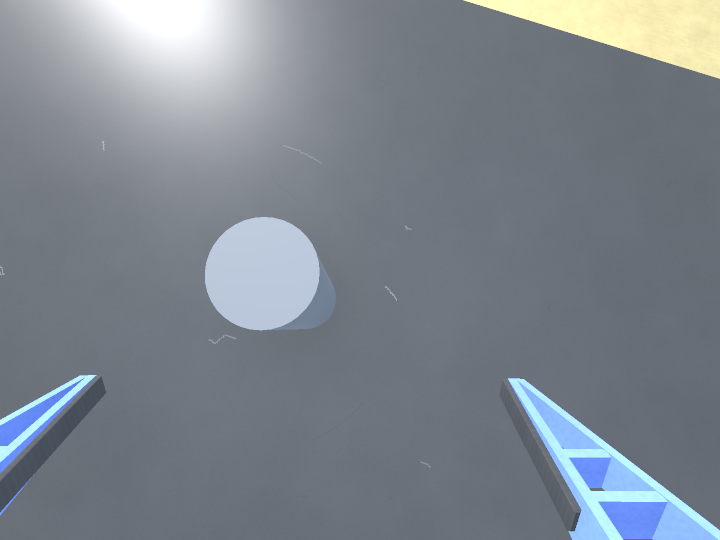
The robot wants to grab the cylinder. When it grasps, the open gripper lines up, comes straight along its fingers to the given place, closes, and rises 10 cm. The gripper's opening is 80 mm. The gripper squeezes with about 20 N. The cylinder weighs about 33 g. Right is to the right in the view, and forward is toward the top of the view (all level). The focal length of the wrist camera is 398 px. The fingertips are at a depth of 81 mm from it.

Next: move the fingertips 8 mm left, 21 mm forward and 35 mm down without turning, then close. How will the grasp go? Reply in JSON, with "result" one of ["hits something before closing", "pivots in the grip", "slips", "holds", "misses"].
{"result": "holds"}

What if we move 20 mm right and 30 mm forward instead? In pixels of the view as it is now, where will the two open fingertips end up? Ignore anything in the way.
[211, 236] and [584, 241]

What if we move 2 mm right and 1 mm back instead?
[115, 391] and [512, 394]
